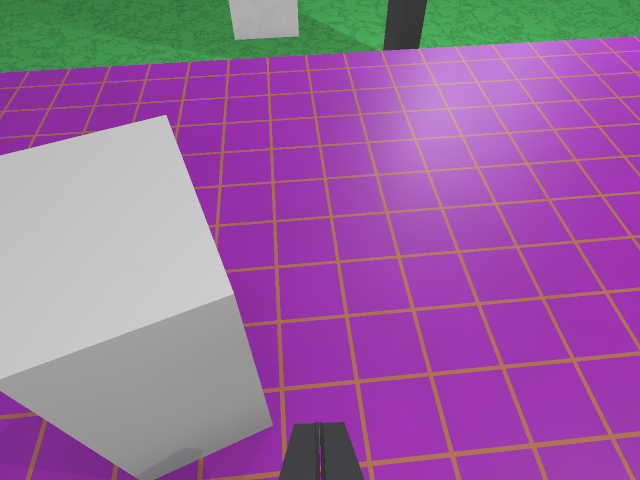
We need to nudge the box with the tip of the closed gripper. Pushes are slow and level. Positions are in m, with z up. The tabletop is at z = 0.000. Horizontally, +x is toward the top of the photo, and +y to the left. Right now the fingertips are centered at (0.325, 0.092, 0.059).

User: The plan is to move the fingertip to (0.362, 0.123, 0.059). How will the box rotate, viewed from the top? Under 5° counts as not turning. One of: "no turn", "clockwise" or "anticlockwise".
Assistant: anticlockwise

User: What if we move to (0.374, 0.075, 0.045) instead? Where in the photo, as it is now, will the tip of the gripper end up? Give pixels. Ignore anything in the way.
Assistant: (366, 303)

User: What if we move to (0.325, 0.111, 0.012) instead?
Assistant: (266, 477)
